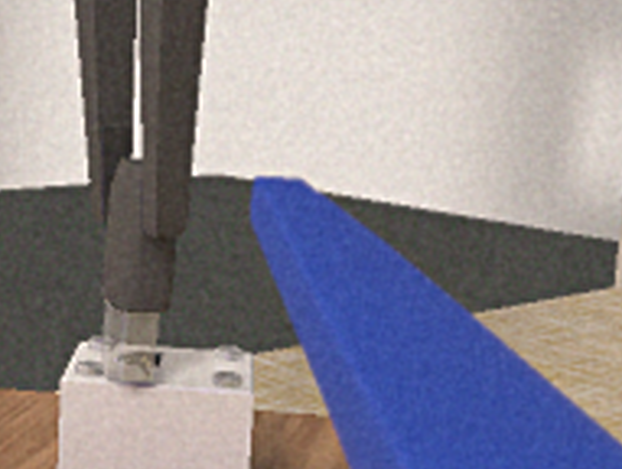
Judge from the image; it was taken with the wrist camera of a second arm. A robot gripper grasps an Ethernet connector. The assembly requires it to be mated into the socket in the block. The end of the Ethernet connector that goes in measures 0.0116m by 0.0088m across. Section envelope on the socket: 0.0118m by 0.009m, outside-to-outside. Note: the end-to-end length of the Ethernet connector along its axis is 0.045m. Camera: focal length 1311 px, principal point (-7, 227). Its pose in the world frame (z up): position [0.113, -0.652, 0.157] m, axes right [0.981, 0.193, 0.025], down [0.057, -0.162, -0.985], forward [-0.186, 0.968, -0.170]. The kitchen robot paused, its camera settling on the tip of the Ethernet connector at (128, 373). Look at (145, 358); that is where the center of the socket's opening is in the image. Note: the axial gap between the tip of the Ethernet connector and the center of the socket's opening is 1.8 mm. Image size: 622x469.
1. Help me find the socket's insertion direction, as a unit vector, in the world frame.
[0.00, 0.00, -1.00]

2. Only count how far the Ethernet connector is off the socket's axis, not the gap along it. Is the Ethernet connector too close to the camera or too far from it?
Too close

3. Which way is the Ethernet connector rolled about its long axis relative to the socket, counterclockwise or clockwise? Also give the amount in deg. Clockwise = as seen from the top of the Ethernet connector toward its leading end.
Hard to tell from this view: probably between 7 degrees counterclockwise and 35 degrees counterclockwise. I'd look again from closer, or from another side.

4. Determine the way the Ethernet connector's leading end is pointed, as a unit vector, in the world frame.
[-0.05, 0.00, -1.00]

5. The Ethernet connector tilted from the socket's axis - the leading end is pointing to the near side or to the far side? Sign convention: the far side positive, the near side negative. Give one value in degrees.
0

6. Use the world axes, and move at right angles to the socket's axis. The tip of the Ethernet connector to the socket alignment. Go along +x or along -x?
+x

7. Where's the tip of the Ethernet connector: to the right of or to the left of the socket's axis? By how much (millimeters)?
3.5 mm left

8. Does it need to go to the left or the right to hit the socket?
right

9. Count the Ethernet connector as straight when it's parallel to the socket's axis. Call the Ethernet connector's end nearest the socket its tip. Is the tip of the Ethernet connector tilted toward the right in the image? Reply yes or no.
no

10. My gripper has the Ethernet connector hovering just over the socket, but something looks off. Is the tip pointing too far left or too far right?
Too far left.

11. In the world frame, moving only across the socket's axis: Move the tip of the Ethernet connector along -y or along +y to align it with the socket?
+y

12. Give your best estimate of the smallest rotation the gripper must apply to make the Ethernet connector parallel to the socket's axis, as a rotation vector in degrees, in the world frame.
[0, -3, 0]

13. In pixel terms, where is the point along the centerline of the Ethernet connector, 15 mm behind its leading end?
(134, 303)

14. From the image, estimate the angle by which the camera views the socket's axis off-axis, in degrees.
75

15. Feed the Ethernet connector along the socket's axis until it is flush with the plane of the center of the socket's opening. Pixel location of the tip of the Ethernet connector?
(127, 381)

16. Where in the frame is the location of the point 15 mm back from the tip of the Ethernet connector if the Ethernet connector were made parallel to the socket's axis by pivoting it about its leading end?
(131, 303)

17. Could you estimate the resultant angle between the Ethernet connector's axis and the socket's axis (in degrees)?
3
